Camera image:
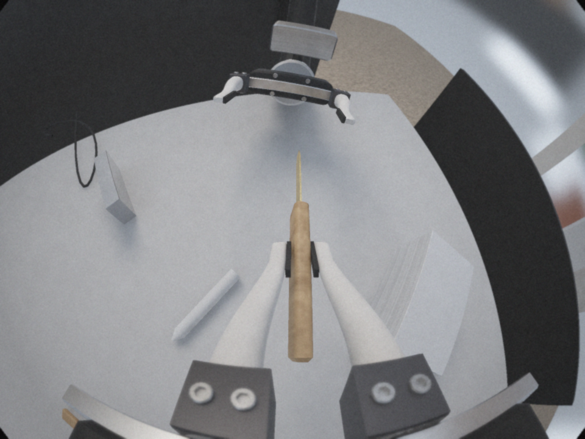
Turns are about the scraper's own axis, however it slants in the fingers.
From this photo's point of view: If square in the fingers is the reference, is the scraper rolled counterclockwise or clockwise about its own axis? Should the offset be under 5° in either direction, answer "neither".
Clockwise

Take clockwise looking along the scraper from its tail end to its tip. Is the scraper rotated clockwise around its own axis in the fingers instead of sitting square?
Yes
